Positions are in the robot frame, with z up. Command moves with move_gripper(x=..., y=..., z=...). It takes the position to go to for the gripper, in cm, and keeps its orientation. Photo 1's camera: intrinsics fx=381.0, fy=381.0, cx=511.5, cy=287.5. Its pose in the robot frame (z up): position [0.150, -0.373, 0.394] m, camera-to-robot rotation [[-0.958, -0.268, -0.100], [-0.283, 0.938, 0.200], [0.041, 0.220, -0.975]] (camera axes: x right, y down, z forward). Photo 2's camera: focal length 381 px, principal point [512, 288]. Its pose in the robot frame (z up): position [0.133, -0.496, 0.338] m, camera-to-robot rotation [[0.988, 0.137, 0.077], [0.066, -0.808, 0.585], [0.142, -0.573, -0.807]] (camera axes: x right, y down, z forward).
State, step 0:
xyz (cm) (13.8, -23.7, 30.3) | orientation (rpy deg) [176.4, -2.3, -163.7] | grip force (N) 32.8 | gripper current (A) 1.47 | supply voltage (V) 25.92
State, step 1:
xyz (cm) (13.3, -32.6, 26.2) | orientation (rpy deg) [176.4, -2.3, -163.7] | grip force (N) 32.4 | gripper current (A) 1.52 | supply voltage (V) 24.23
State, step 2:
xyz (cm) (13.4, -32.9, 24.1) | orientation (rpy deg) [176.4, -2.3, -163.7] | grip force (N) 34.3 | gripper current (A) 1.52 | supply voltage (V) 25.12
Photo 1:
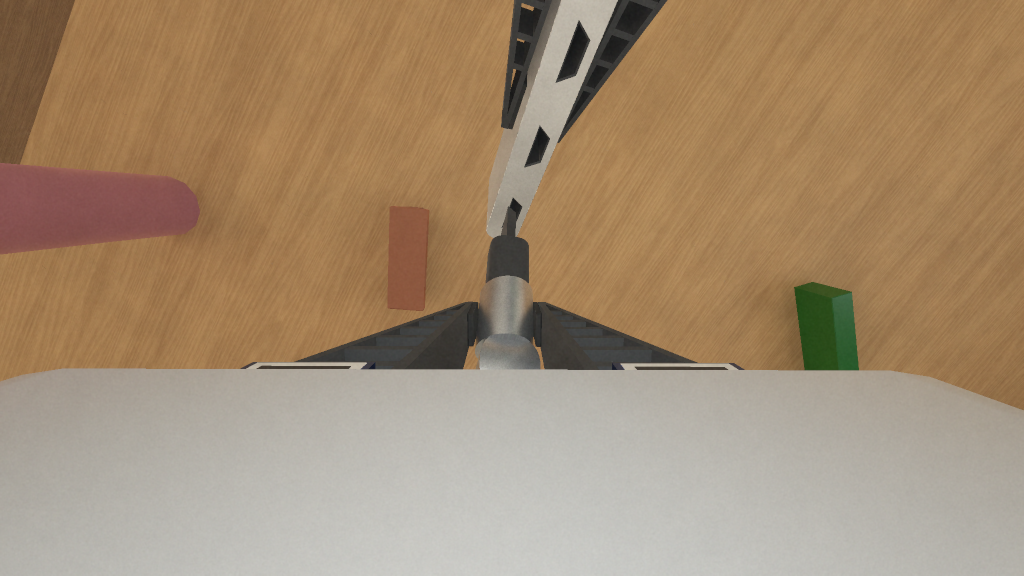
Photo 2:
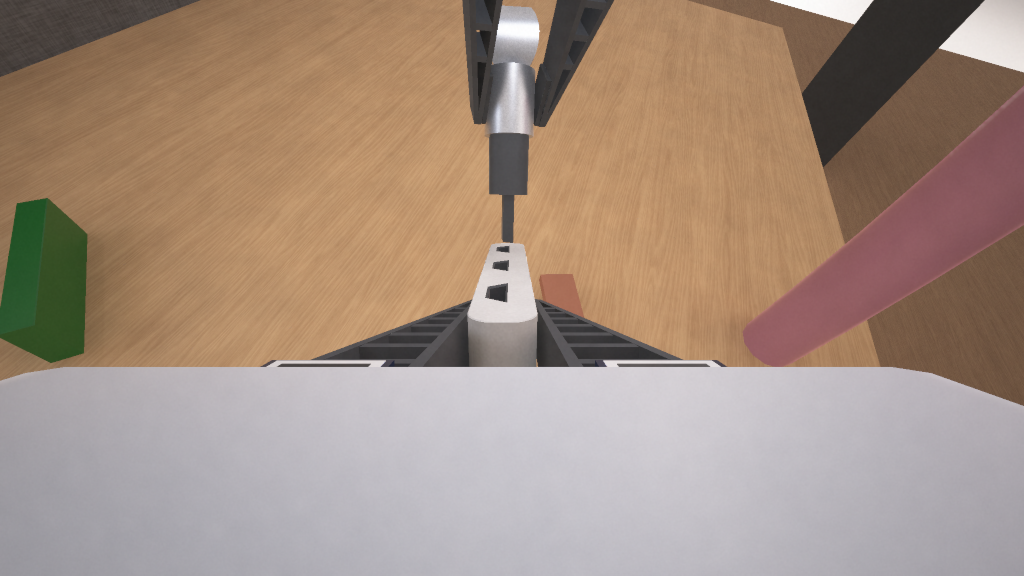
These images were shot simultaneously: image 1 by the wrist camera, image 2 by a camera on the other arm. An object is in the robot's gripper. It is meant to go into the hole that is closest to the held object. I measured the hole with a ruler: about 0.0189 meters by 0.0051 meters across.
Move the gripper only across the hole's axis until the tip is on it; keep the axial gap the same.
move_gripper(x=13.2, y=-32.9, z=24.1)

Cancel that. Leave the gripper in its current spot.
move_gripper(x=13.4, y=-32.9, z=24.1)

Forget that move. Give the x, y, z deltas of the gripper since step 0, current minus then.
(-0.4, -9.2, -6.2)
